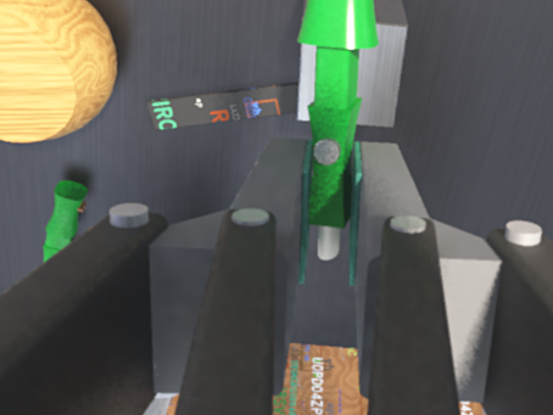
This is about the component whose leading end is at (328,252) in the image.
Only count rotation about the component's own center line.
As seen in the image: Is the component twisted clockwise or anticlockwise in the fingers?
clockwise
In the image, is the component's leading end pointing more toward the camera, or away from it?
away
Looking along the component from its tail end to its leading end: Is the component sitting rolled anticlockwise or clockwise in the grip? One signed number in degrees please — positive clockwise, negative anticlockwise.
11
